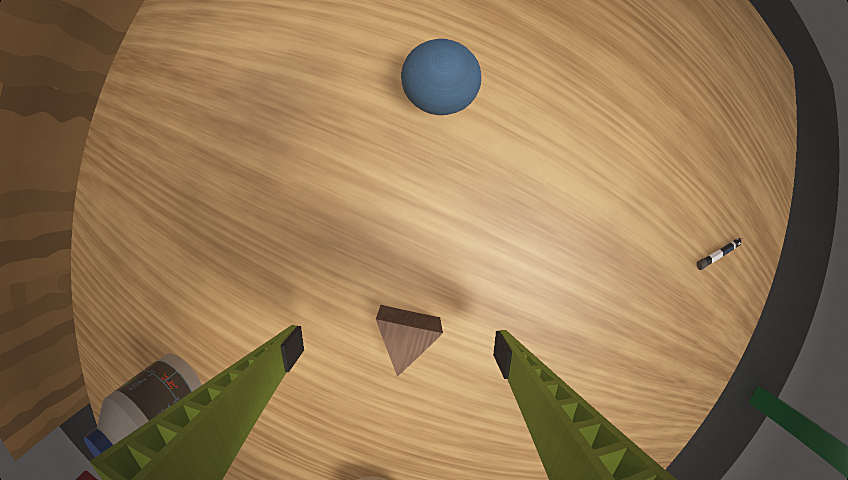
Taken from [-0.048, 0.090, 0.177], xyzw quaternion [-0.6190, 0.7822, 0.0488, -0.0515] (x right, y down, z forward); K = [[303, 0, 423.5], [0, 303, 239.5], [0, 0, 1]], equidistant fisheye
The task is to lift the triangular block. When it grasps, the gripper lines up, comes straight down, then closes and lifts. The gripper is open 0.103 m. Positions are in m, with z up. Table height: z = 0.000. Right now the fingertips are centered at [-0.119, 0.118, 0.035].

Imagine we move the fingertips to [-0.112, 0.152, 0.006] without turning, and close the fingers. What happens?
A finger hits the triangular block on the way in.
